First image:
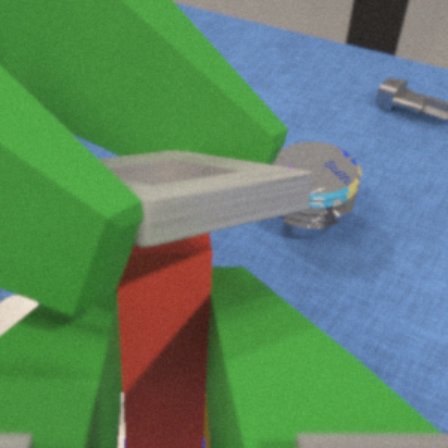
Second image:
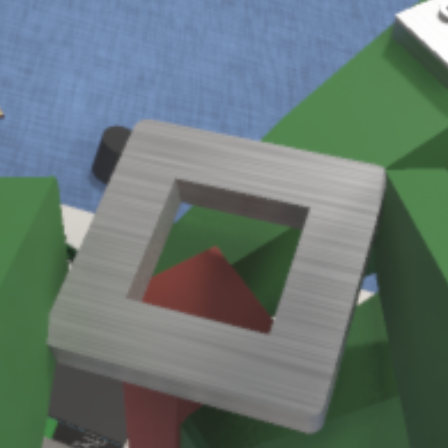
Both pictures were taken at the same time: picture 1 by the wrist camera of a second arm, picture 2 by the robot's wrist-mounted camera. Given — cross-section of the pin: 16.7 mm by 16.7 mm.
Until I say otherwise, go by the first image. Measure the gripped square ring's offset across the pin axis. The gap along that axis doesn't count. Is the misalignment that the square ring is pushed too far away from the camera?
No

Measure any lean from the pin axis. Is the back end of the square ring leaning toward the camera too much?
No

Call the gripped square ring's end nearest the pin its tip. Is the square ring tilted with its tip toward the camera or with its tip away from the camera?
It's tilted 10.1° with its tip toward the camera.

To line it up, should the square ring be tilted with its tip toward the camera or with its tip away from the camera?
Tilt it 10.1° with its tip away from the camera.
